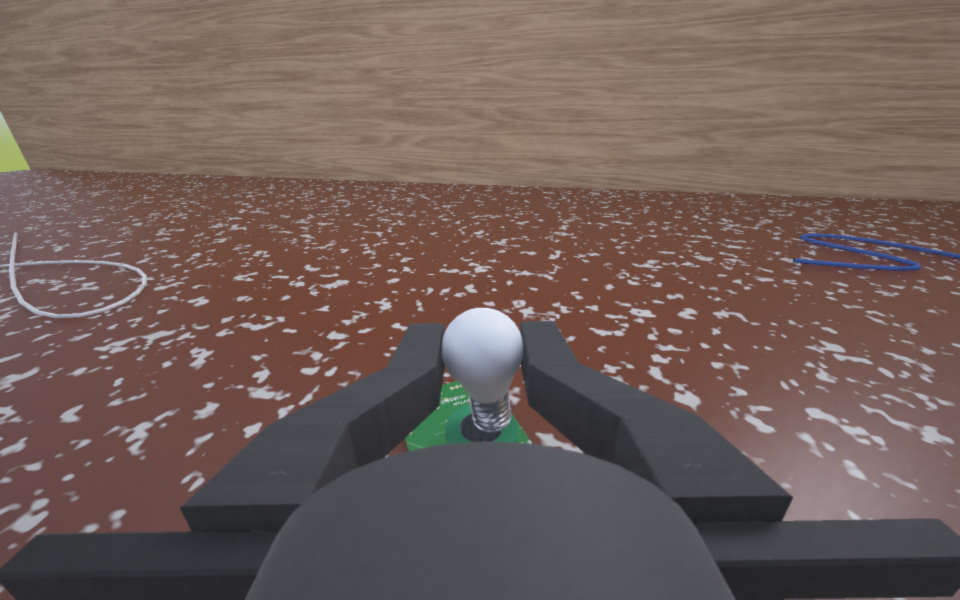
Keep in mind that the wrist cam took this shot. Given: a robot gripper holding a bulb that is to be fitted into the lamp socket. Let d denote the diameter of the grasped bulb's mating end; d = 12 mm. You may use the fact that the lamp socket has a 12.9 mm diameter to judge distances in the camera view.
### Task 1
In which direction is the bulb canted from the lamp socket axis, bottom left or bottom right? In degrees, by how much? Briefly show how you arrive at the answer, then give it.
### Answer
Bottom at [492, 418]
30 mm back along its center line: [480, 335]
If it were straight, that would be at [493, 333]
The difference has a component of 12.7 px left
At about 3.74 px/mm, that's 12.7 / 3.74 = 3.4 mm
Its back end leans asin(3.4 / 30) = 7° that way, so its bottom points right
Answer: 7° right

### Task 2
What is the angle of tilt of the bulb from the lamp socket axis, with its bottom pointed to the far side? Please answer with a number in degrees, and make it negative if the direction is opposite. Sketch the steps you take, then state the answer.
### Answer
Bottom at [492, 418]
30 mm back along its center line: [480, 335]
If it were straight, that would be at [493, 333]
The difference has a component of 1.0 px to the near side
At about 1.97 px/mm, that's 1.0 / 1.97 = 0.5 mm
Its back end leans asin(0.5 / 30) = 1° that way, so its bottom points to the far side
Answer: 1

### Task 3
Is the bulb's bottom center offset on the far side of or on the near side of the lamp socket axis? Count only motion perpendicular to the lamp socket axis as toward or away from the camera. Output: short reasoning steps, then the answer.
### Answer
Bottom at [492, 418], lamp socket at [481, 426]
Gap along the axis ≈ 2.2 mm
Pushed straight in, it lands at [492, 423]
Its miss has a component of 3.3 px to the far side
Scale that way ≈ 2.45 px/mm
Offset = 3.3 / 2.45 = 1.3 mm
Answer: Far side
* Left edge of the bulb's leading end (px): [473, 419]
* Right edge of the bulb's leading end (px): [511, 416]
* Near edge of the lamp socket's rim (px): [480, 443]
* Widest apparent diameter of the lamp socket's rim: 42 px
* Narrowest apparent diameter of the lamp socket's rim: 32 px
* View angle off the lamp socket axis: 45°
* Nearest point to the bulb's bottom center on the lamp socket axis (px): [481, 421]
